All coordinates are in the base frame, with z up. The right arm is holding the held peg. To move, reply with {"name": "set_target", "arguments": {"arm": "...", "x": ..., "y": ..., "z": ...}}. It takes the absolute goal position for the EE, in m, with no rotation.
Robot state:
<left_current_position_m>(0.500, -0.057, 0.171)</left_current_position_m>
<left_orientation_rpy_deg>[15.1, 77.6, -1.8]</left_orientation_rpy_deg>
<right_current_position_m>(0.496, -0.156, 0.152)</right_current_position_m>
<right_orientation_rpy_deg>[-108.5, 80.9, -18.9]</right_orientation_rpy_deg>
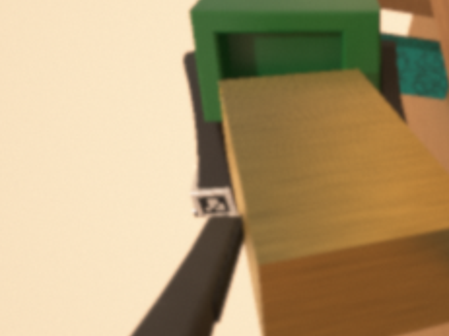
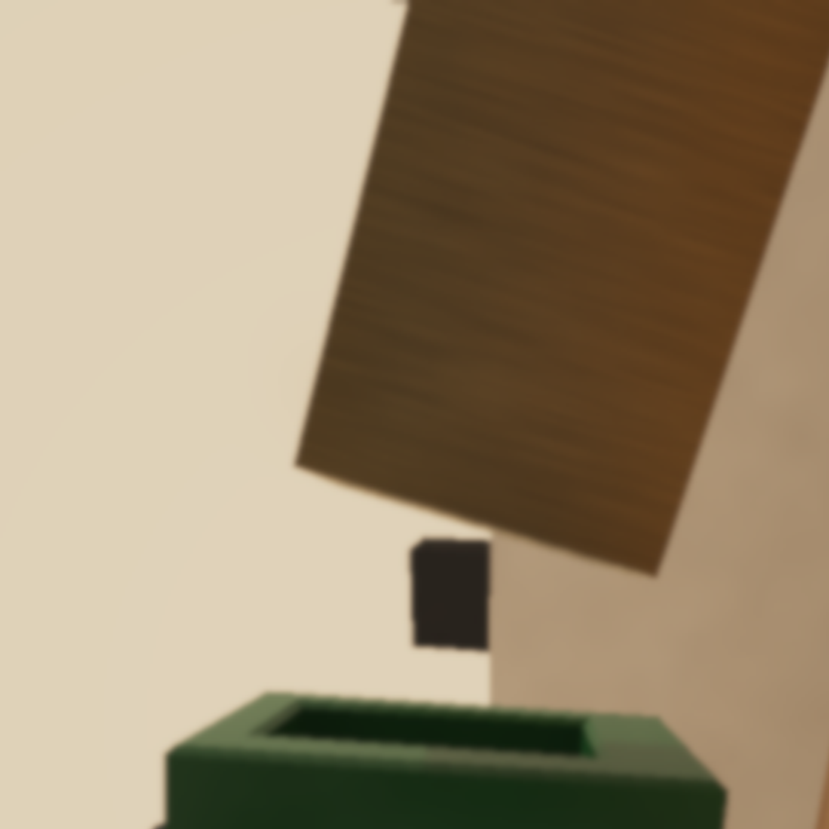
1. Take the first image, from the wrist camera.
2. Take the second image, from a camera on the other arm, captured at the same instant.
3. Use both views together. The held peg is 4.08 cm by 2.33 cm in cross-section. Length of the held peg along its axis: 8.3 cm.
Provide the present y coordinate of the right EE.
-0.156

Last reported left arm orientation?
[15.1, 77.6, -1.8]
